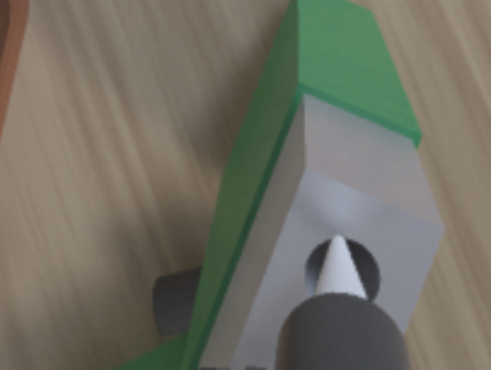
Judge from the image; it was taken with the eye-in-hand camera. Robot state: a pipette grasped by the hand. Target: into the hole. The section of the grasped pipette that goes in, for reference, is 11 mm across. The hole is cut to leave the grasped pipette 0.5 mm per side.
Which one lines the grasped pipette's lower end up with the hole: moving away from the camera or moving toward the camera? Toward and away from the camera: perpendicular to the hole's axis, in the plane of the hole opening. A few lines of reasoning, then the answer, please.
Tip at [338, 243], hole at [342, 276]
Gap along the axis ≈ 1.5 mm
Pushed straight in, it lands at [337, 237]
Its miss has a component of 39.2 px toward the camera
Scale that way ≈ 6.5 px/mm
Offset = 39.2 / 6.5 = 6.0 mm
Answer: away
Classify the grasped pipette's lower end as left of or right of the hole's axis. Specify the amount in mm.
left, 0.1 mm
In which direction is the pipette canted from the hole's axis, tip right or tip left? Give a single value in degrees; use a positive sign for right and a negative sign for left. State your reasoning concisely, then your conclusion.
Tip at [338, 243]
20 mm back along its center line: [341, 332]
If it were straight, that would be at [347, 333]
The difference has a component of 5.7 px left
At about 7.76 px/mm, that's 5.7 / 7.76 = 0.7 mm
Its back end leans asin(0.7 / 20) = 2° that way, so its tip points right
Answer: 2
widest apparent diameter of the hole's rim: 80 px
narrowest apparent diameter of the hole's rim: 74 px
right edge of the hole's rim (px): [380, 275]
